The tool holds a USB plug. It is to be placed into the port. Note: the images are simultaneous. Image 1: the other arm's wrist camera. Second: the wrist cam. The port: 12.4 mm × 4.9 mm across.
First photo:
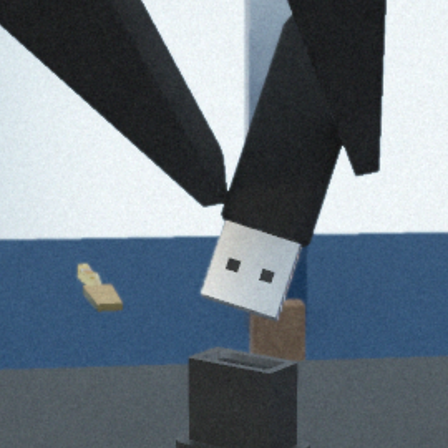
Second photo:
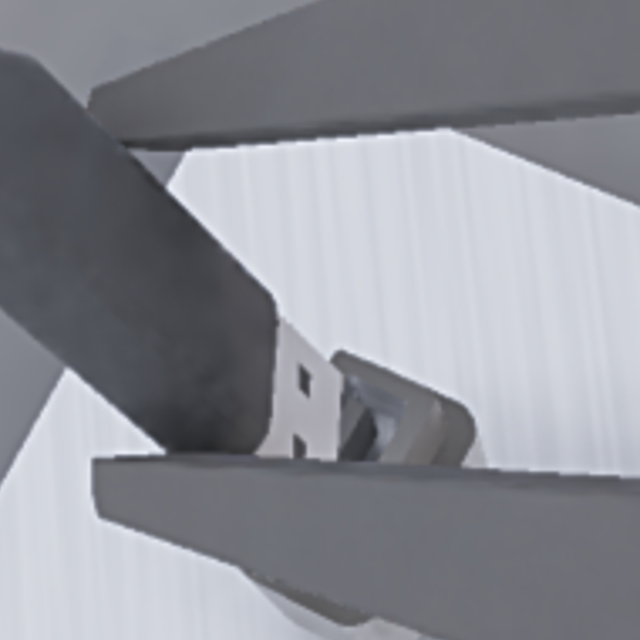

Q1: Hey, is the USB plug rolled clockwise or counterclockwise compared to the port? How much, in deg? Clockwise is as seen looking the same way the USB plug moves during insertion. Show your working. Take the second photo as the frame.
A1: Across its tip, its midline runs from (276, 458) to (339, 451)
Matched to the port, that would run from (281, 444) to (334, 465)
So it's rolled about 29° counterclockwise
Answer: counterclockwise, 29 deg

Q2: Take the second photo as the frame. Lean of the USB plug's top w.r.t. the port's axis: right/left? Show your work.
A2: Tip at (307, 454)
30 mm back along its center line: (91, 253)
If it were straight, that would be at (252, 369)
The difference has a component of 158.8 px left
At about 17.04 px/mm, that's 158.8 / 17.04 = 9.3 mm
Its top leans asin(9.3 / 30) = 18° that way, so its tip points right
Answer: left

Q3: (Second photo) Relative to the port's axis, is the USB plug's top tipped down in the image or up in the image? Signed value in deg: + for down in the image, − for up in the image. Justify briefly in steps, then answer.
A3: Tip at (307, 454)
30 mm back along its center line: (91, 253)
If it were straight, that would be at (252, 369)
The difference has a component of 142.2 px up in the image
At about 15.99 px/mm, that's 142.2 / 15.99 = 8.9 mm
Its top leans asin(8.9 / 30) = 17° that way, so its tip points down in the image
Answer: -17

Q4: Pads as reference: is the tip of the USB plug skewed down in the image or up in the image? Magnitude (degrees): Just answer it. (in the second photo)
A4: down, 28 deg

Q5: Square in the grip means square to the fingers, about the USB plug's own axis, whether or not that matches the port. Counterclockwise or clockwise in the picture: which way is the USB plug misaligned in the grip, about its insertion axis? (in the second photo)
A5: counterclockwise

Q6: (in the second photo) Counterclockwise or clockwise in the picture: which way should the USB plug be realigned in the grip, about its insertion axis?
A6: clockwise
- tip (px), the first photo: (238, 308)
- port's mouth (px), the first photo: (242, 359)
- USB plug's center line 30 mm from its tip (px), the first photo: (301, 119)
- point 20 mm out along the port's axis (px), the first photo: (242, 228)
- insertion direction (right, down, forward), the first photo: [-0.01, 0.96, 0.28]
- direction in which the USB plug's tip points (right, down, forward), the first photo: [-0.31, 0.95, -0.03]
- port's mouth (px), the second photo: (336, 462)
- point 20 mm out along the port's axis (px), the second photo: (305, 411)
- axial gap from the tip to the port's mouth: 7.6 mm
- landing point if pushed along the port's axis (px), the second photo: (319, 472)
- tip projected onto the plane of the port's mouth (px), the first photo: (238, 357)

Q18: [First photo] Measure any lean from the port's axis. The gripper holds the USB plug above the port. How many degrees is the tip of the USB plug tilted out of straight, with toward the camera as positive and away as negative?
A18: +18°
